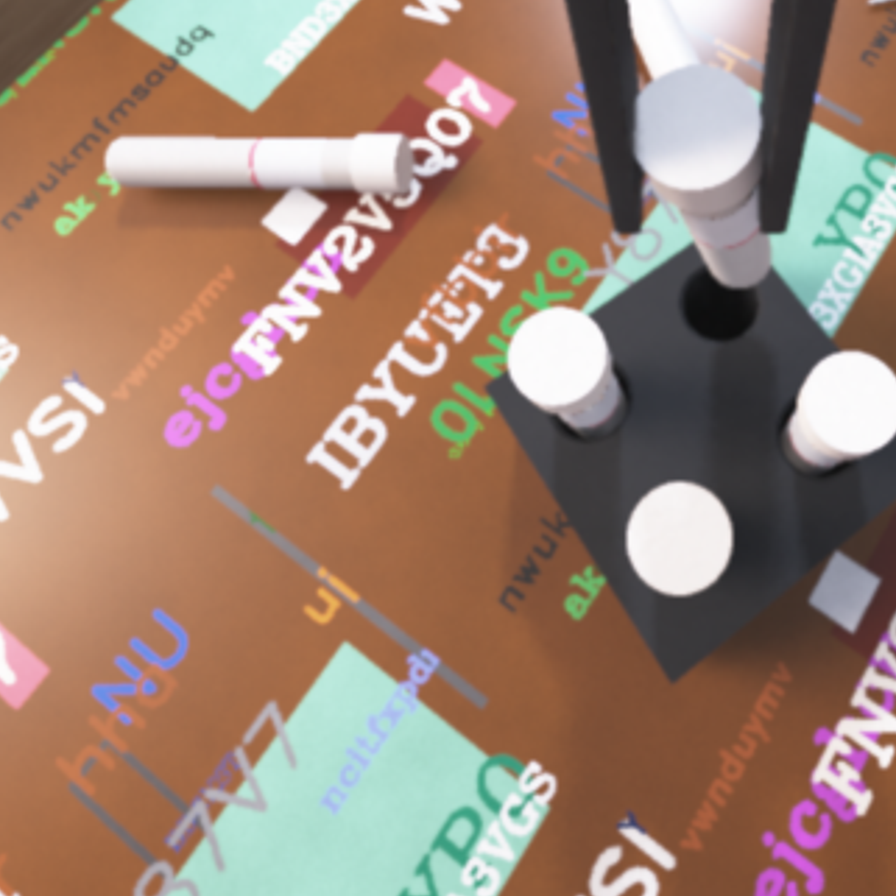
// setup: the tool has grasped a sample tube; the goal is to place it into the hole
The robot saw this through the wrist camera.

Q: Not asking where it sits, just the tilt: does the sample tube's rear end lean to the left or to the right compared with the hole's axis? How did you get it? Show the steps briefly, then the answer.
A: Bottom at [740, 256]
50 mm back along its center line: [716, 189]
If it were straight, that would be at [752, 154]
The difference has a component of 32.6 px to the left
At about 6.6 px/mm, that's 32.6 / 6.6 = 4.9 mm
Its rear end leans asin(4.9 / 50) = 6° that way, so its bottom points to the right
Final answer: left
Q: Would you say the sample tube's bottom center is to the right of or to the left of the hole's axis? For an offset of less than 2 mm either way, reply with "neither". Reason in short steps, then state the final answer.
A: Bottom at [740, 256], hole at [720, 303]
Gap along the axis ≈ 16.9 mm
Pushed straight in, it lands at [737, 280]
Its miss has a component of 14.3 px to the right
Scale that way ≈ 4.51 px/mm
Offset = 14.3 / 4.51 = 3.2 mm
Final answer: right
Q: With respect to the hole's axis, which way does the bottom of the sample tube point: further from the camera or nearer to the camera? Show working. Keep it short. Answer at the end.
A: If it were straight, the sample tube would be seen about 18° from end-on
It's seen about 12° from end-on
Its rear end leans 18 - 12 = 6° nearer to the camera, so its bottom points further from the camera
Final answer: further
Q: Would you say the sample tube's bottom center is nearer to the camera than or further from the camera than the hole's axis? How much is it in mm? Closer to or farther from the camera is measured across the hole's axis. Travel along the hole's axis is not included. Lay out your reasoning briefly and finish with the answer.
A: Bottom at [740, 256], hole at [720, 303]
Gap along the axis ≈ 16.9 mm
Pushed straight in, it lands at [737, 280]
Its miss has a component of 24.4 px further from the camera
Scale that way ≈ 4.35 px/mm
Offset = 24.4 / 4.35 = 5.6 mm
Final answer: 5.6 mm further
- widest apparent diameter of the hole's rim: 76 px
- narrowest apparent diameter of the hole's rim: 74 px
